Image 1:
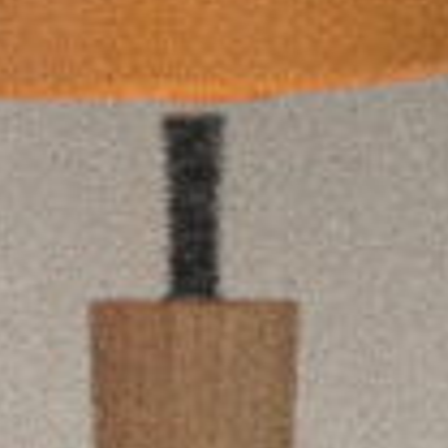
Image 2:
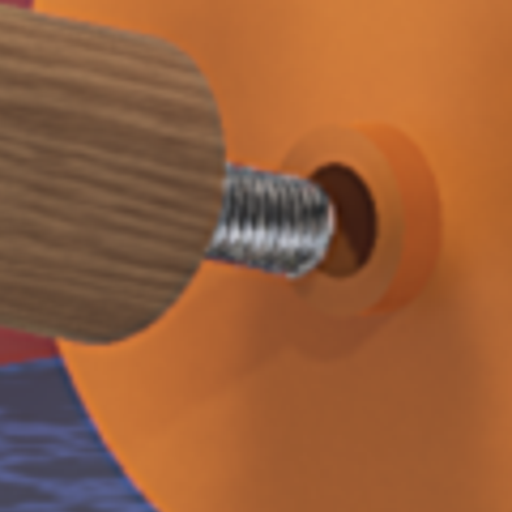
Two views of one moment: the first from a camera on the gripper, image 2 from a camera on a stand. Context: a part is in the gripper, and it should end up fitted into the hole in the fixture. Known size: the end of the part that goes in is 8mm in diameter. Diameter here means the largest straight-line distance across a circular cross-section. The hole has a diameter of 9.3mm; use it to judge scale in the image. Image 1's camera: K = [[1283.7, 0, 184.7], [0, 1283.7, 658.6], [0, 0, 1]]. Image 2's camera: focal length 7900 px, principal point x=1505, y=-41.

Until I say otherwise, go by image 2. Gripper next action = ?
Swing the part's rear end 13 degrees down in the image, pivoting on its tip. Move the part 1.8 mm closer to the camera. Then guide it straight in.
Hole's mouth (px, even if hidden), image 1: x=209, y=94
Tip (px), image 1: x=193, y=115
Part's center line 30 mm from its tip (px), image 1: x=193, y=391
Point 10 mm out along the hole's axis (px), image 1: x=210, y=190
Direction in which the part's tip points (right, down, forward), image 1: [0.00, -0.95, -0.30]
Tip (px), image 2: x=301, y=228
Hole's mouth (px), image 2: x=337, y=220
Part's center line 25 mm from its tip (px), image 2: x=65, y=178
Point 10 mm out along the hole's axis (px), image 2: x=243, y=229
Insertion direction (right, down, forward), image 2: [0.62, -0.04, 0.78]
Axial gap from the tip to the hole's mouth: 2.2 mm
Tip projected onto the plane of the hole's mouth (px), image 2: x=321, y=227
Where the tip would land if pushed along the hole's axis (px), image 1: x=193, y=93
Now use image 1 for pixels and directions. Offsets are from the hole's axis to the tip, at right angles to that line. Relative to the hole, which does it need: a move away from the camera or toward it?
toward
